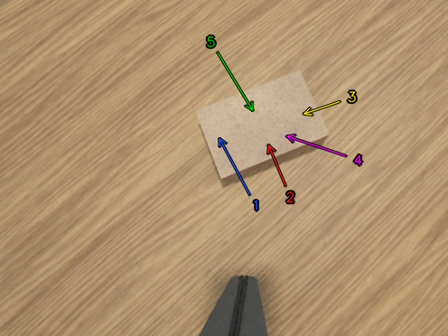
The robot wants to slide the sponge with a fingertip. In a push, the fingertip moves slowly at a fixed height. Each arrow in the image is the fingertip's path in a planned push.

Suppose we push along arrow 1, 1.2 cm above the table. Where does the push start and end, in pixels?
From (249, 194) to (219, 138)

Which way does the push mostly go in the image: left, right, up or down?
up

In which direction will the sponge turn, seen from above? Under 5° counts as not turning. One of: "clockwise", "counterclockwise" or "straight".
clockwise
